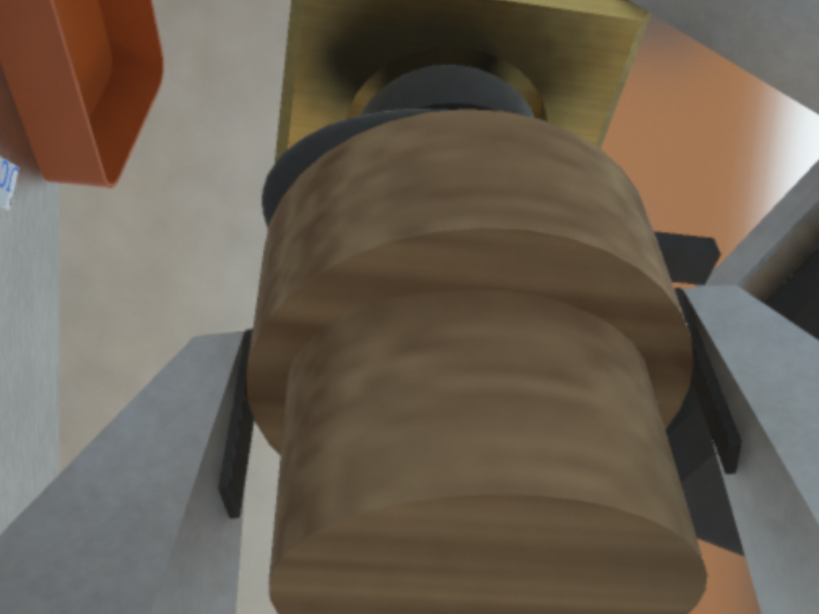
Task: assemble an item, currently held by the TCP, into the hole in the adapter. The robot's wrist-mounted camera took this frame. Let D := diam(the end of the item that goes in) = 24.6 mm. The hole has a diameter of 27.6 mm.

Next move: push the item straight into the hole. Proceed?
Yes. It's lined up and straight, so guide it straight in.

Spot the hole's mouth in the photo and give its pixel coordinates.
(446, 136)

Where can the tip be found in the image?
(445, 139)

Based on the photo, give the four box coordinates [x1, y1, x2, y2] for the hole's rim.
[344, 47, 546, 214]

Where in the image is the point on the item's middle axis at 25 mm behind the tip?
(458, 271)

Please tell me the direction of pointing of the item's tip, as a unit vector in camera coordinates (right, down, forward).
[-0.04, -0.63, 0.77]

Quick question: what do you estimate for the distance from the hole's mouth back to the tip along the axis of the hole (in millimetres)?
1.4

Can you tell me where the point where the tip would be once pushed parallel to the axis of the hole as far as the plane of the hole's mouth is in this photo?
(444, 133)

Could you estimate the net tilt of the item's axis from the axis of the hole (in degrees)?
1
